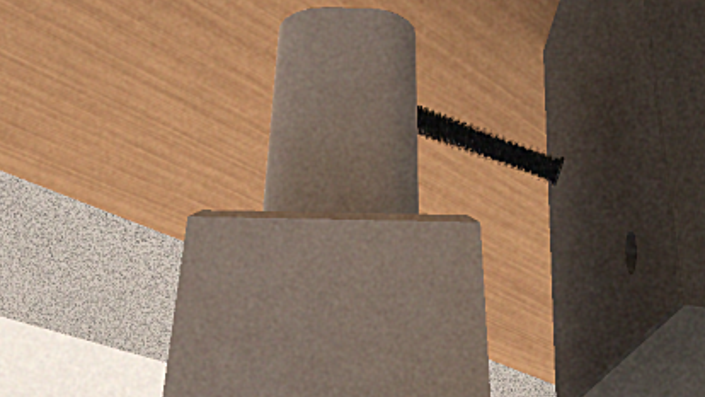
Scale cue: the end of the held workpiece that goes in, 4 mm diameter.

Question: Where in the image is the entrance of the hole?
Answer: (630, 251)

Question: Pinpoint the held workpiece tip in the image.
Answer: (559, 172)

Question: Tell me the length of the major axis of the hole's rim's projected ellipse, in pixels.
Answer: 45

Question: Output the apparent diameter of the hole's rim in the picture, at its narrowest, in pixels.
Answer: 11

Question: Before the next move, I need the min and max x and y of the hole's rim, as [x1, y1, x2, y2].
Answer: [625, 229, 636, 274]

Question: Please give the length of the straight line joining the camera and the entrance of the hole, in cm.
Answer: 9.7 cm

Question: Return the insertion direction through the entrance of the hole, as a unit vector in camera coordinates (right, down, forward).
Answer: [1.00, 0.07, -0.06]

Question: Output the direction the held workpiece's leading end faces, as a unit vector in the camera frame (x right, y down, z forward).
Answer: [0.92, 0.31, -0.24]

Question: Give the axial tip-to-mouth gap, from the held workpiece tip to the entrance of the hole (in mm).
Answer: 4.7

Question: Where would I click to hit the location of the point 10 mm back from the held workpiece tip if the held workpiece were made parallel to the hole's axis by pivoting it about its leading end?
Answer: (478, 165)

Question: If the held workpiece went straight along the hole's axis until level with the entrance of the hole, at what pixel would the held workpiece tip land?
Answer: (598, 175)

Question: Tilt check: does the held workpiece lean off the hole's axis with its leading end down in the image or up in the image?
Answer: down

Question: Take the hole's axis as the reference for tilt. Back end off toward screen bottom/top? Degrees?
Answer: Toward screen top, 16°

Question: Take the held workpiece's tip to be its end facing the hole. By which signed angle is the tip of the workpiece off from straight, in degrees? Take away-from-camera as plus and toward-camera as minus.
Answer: -8°

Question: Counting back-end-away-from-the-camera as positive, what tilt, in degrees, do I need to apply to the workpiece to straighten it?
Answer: -8 degrees

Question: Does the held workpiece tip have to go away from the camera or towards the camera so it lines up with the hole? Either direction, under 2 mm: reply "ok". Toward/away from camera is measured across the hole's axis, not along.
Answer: towards

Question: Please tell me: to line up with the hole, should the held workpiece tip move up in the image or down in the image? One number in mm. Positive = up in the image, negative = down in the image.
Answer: -8.0
